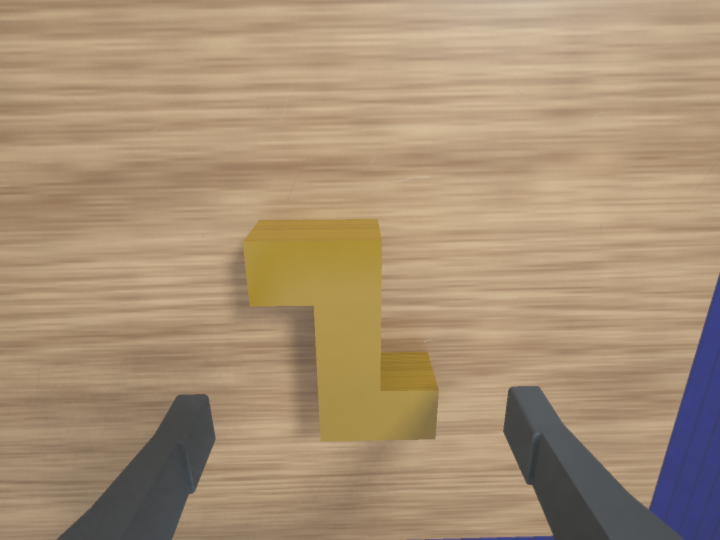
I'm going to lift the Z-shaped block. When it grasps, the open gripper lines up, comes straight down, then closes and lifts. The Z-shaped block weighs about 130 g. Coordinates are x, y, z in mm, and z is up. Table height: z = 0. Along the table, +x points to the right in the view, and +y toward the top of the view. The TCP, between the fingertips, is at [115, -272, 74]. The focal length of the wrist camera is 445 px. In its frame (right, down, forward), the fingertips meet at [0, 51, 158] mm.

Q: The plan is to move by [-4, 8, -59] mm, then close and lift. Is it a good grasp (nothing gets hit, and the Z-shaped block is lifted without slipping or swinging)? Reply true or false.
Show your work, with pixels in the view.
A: Open fingertips: [238, 319] and [458, 314]
Their height above the table: 15 mm
Way in: clear.
The fingers overlap it by 18 mm from their tips.
Width at the pads: 28 mm
Once gripped, the pads press on it head-on.
Weight: about 130 g
Center of mass: [348, 331], 7 mm horizontally from the middle of where it's gripped
The pads can hold that.
Answer: true

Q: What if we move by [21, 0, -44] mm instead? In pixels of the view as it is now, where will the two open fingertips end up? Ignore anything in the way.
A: [289, 351] and [521, 346]

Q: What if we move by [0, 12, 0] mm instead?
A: [209, 389] and [510, 382]
